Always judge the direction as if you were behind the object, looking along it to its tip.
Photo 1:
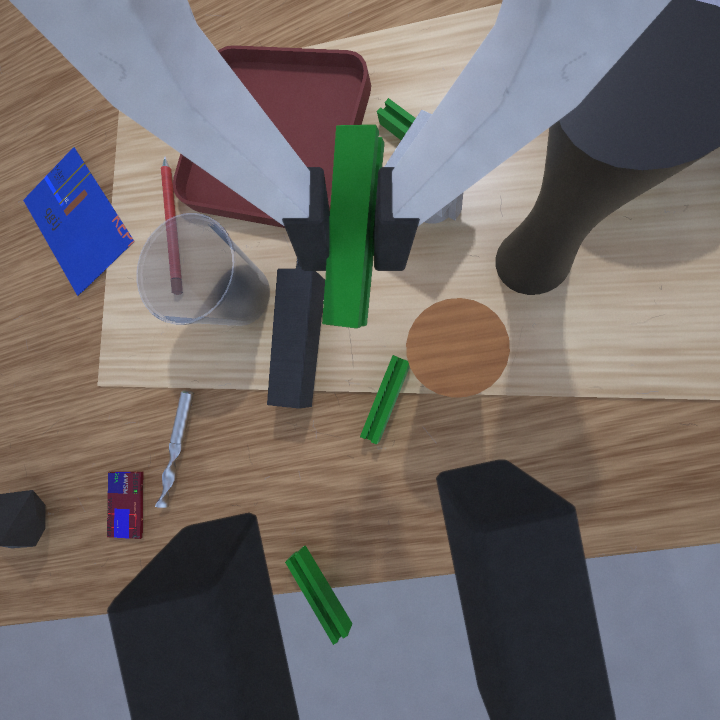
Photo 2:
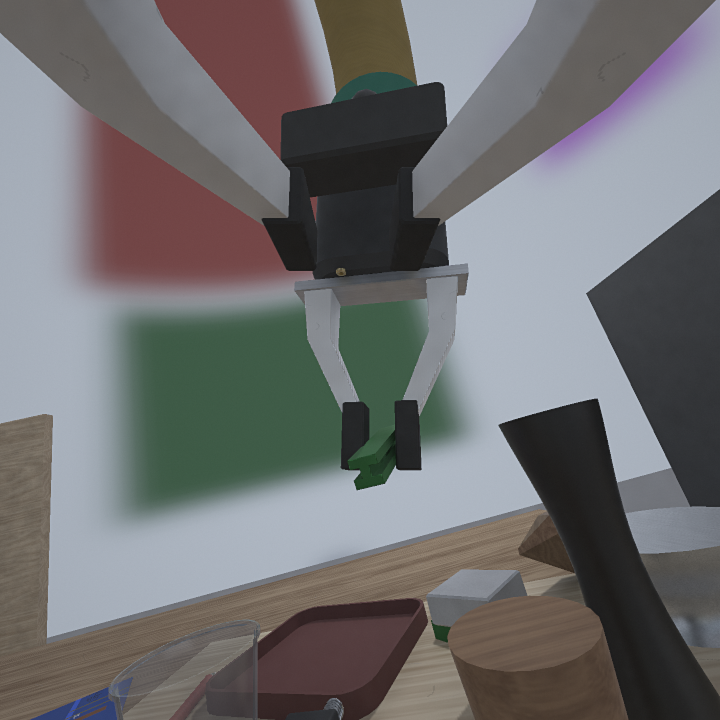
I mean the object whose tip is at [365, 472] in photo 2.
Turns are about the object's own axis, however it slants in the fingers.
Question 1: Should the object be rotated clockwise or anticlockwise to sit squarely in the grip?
Anticlockwise
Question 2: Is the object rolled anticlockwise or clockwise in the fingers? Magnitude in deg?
Clockwise, 15°
